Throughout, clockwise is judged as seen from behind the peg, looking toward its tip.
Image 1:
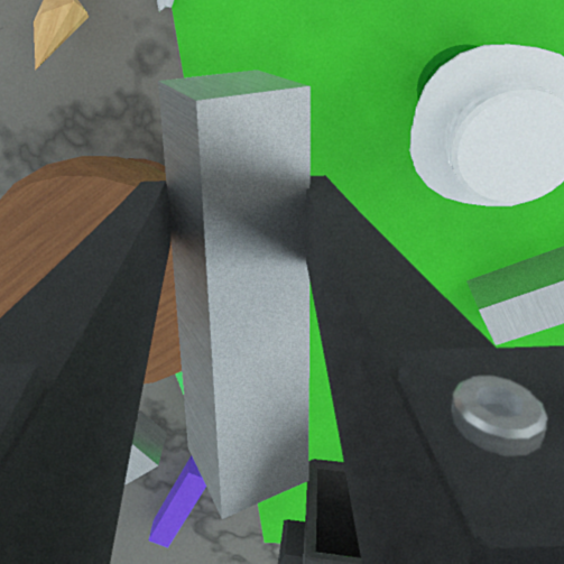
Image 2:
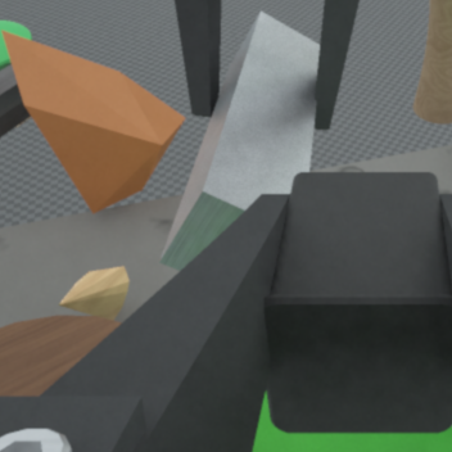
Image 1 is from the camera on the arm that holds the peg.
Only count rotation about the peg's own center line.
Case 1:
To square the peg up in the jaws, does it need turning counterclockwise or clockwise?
Clockwise

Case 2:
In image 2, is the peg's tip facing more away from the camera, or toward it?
Toward
